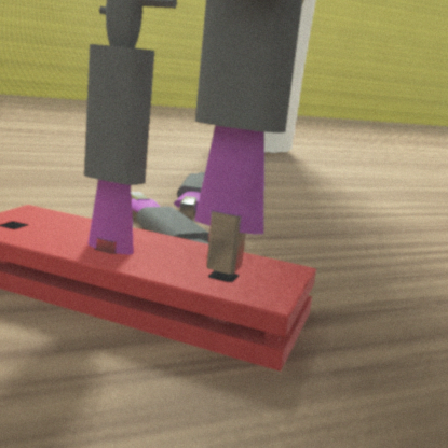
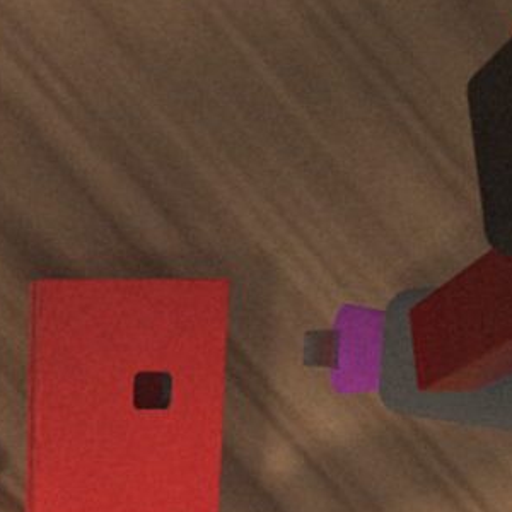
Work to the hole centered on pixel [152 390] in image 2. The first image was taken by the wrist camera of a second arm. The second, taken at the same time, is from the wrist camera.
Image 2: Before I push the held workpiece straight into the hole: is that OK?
No. Move the held workpiece 0.010 m toward the bottom of the picture and 0.022 m nearer to the camera. Then guide it straight in.
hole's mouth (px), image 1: [223, 275]
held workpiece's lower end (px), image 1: [224, 266]
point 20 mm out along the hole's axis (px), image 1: [232, 193]
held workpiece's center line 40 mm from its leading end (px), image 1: [248, 44]
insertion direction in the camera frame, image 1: [-0.10, 0.97, 0.22]
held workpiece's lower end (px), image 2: [320, 348]
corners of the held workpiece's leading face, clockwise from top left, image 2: [303, 329], [340, 329], [338, 366], [301, 366]
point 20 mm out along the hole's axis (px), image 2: [189, 398]
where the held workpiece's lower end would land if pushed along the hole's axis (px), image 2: [290, 346]
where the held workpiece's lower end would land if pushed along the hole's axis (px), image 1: [217, 323]
